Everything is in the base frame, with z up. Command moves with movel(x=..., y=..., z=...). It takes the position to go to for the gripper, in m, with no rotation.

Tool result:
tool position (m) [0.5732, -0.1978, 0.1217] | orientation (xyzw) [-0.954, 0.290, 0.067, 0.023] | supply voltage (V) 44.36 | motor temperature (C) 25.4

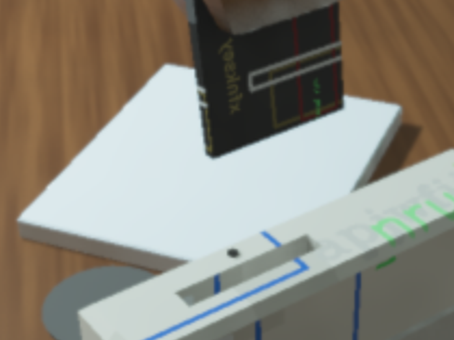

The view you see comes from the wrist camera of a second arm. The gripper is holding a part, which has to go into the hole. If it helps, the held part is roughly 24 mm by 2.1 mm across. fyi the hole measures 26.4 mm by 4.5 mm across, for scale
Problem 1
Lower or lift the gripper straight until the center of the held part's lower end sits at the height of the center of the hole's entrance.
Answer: movel(x=0.5732, y=-0.1978, z=0.0960)
